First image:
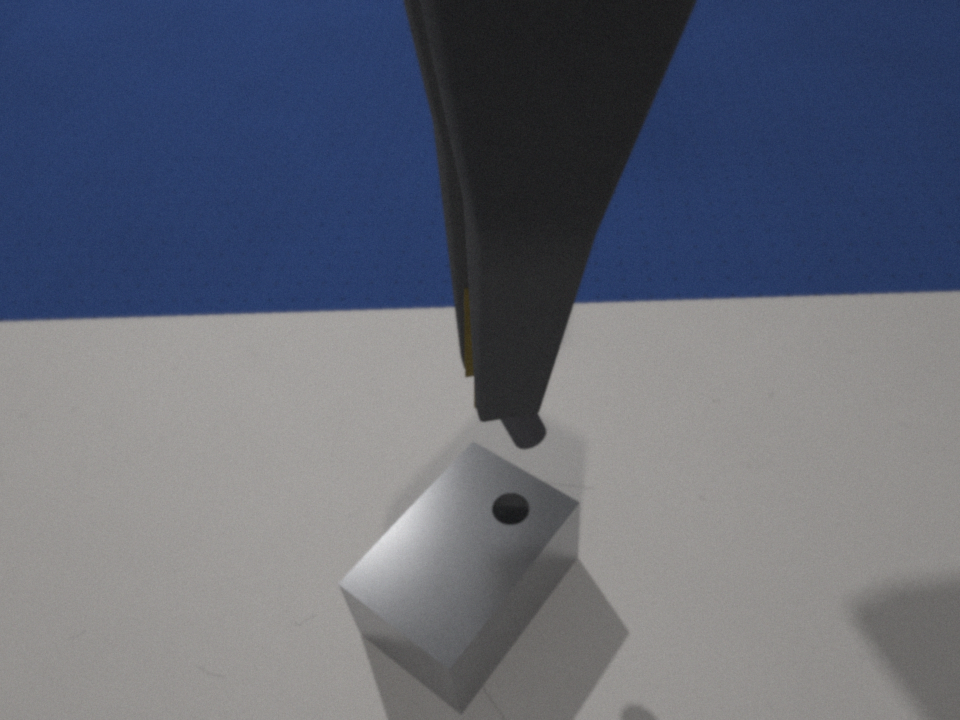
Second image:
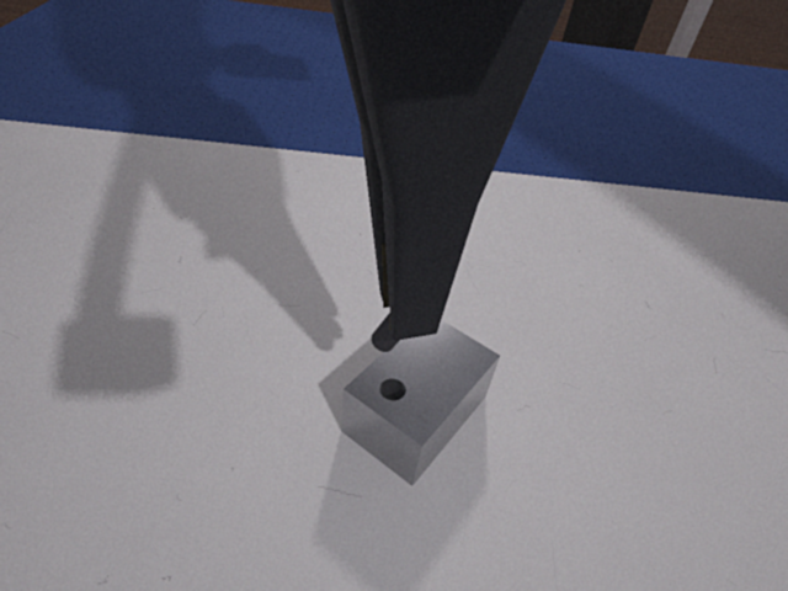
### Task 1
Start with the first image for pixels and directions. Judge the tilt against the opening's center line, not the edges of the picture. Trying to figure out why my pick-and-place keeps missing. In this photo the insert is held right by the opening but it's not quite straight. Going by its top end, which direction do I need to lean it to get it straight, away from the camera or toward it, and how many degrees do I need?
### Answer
Toward the camera, 9°
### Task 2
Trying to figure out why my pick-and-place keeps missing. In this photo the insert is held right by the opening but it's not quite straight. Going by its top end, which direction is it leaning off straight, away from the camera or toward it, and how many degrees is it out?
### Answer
Away from the camera, 9°
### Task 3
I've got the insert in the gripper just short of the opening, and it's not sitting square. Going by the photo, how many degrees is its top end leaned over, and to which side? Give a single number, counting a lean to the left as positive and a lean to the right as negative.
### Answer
20°
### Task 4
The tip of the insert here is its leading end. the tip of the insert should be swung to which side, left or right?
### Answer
left
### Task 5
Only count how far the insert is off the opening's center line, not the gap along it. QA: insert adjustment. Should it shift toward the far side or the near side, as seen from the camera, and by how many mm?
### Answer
Near side, 1.3 mm
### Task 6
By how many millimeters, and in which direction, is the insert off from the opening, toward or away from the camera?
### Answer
1.3 mm away from the camera
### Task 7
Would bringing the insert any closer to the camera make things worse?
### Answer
No
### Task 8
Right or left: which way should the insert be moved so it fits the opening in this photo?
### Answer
left
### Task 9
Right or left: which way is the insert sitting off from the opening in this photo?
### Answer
right
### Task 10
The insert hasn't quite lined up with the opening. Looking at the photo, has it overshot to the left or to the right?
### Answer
It has overshot to the right.
